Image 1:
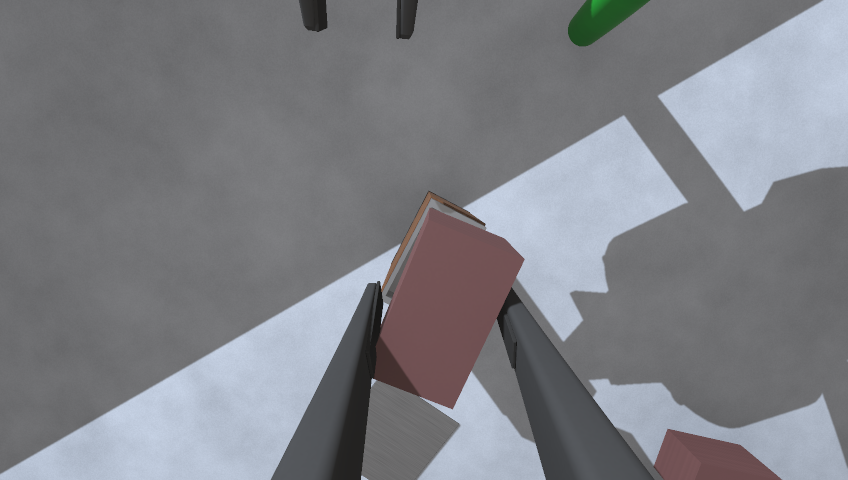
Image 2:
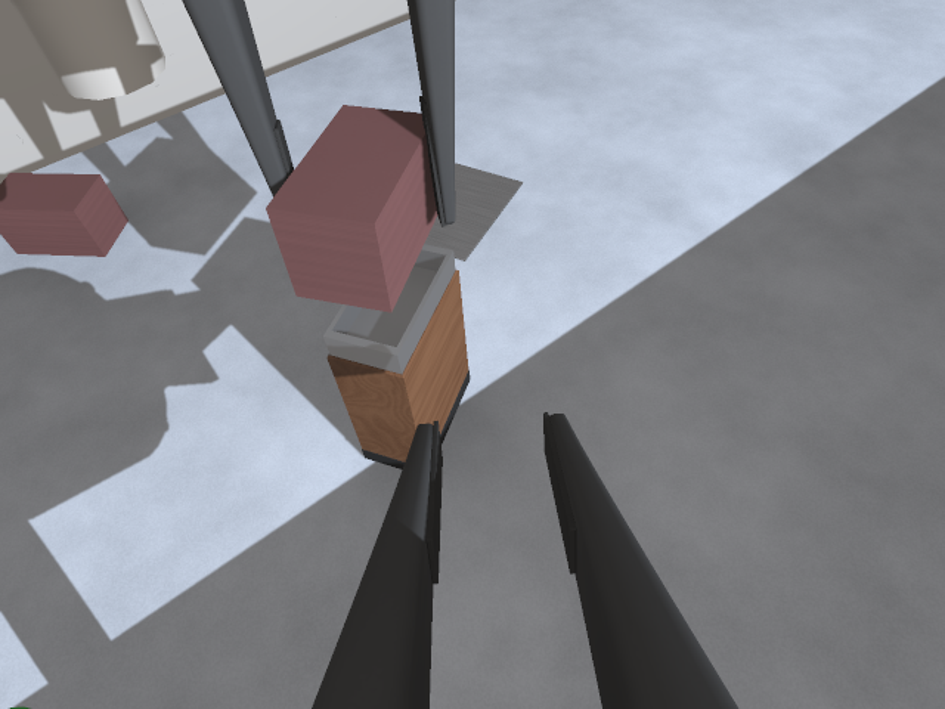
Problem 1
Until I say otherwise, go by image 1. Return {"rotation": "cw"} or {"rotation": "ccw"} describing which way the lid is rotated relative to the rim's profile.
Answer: {"rotation": "ccw"}
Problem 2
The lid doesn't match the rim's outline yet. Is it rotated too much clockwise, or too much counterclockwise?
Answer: It's rotated too much counterclockwise.
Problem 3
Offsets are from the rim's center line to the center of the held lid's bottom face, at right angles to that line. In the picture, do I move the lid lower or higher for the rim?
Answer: Move it higher in the picture.
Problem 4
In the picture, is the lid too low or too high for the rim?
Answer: It's too low in the picture.
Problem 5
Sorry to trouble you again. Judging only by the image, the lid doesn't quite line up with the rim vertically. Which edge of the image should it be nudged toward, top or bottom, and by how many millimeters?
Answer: Top, 4.4 mm
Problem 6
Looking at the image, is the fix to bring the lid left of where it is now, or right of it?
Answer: The fix is to bring it left.
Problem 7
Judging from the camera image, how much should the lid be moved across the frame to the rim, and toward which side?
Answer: 2.3 mm toward the left
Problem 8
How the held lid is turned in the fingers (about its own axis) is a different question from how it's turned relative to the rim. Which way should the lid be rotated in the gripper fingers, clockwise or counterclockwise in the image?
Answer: Counterclockwise
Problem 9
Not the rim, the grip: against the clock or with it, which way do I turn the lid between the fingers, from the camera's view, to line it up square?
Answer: against
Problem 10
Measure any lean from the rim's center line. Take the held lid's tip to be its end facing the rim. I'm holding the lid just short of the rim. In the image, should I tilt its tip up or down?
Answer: Down
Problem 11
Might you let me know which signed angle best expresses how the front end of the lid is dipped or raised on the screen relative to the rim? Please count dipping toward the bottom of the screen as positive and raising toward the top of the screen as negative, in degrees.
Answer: -2°
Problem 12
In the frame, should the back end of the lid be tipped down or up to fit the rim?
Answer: up
